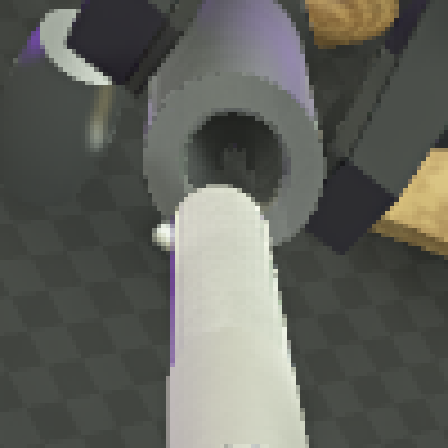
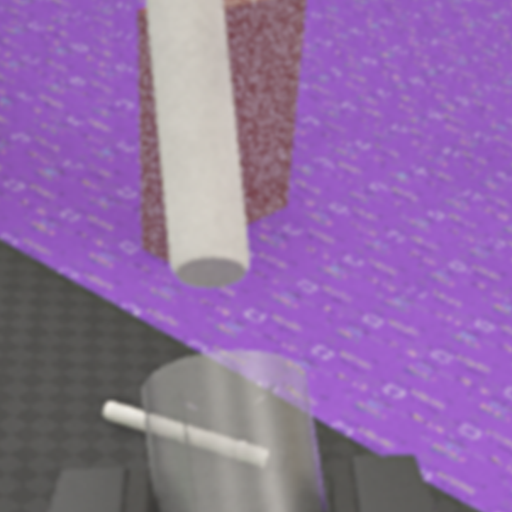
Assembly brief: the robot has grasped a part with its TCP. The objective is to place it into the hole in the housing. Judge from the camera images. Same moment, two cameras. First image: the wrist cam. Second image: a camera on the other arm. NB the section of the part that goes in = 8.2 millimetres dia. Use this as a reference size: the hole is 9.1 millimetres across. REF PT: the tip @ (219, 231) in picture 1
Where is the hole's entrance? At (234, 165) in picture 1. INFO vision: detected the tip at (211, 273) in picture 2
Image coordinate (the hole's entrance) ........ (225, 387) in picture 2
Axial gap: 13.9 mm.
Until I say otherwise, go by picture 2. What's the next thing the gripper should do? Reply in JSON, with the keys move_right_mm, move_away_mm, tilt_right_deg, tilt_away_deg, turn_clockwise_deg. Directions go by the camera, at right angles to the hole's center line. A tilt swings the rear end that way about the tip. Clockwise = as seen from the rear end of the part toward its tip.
{"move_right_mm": -0.1, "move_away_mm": -2.5, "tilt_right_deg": -2, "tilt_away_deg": 4, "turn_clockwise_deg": 0}
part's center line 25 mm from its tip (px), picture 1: (226, 308)
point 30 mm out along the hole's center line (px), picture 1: (240, 269)
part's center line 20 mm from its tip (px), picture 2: (193, 95)
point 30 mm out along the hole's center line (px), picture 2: (189, 121)
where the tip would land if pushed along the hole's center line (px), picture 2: (227, 396)
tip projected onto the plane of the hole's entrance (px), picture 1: (218, 186)
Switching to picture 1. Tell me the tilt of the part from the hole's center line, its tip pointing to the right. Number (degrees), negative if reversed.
-1
